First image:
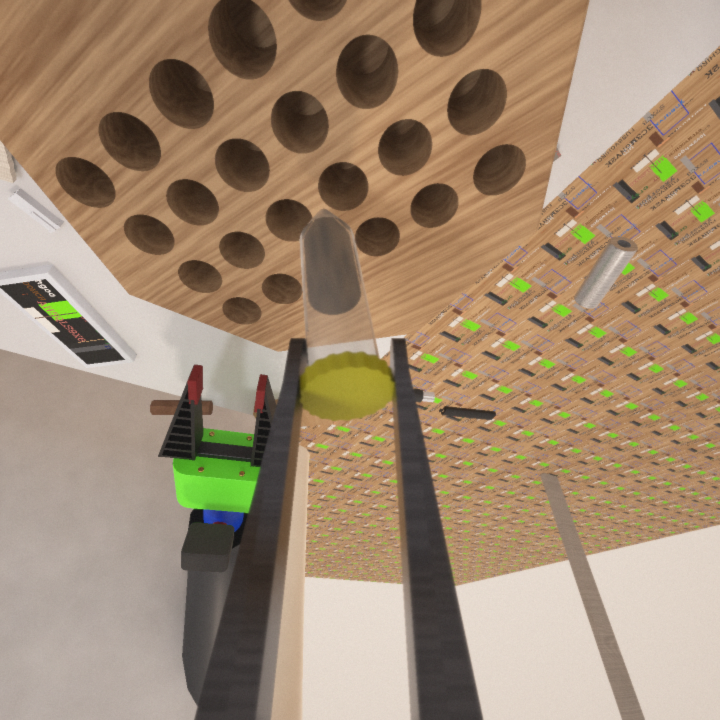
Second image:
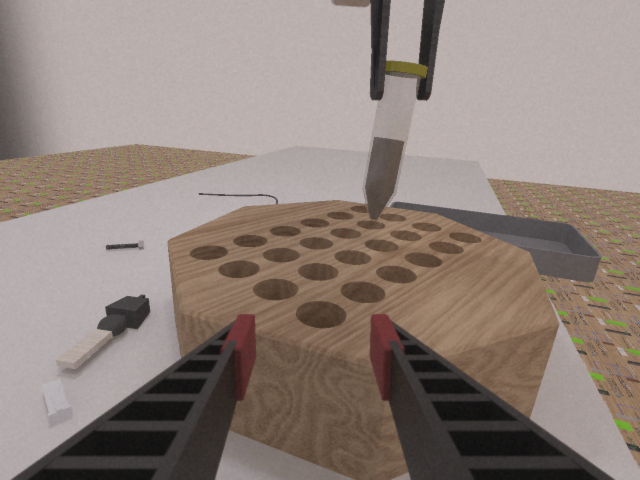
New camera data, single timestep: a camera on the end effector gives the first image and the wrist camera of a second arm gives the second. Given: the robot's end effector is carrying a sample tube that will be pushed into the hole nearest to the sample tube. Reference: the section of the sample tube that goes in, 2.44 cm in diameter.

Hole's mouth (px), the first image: (343, 187)
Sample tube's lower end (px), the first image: (323, 214)
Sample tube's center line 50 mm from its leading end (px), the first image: (332, 283)
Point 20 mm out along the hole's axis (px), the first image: (343, 209)
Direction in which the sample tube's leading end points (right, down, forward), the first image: [-0.13, -0.78, 0.61]
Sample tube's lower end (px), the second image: (373, 219)
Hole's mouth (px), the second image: (381, 245)
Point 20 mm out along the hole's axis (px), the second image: (384, 220)
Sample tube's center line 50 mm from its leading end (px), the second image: (386, 150)
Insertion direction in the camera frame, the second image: [-0.04, 0.94, 0.34]
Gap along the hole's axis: 21 mm
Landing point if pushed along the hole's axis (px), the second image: (370, 246)
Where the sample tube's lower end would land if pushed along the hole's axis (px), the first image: (324, 191)
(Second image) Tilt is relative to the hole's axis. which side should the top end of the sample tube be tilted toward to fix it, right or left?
left
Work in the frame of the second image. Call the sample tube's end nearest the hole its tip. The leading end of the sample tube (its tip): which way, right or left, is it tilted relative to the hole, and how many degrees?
Left, 5°
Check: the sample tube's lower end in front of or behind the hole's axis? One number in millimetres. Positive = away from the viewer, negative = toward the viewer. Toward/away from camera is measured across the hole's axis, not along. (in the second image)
-6
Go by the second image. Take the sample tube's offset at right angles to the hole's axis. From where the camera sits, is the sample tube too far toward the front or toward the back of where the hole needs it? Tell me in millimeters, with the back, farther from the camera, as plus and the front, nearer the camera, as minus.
-6 mm
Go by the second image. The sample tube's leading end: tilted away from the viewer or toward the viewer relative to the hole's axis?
Toward
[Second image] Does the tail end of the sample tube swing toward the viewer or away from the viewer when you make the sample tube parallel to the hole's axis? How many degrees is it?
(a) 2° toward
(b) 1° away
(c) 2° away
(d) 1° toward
a
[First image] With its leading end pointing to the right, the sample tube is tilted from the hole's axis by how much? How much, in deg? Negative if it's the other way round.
-5
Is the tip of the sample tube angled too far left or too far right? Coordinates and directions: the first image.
Too far left
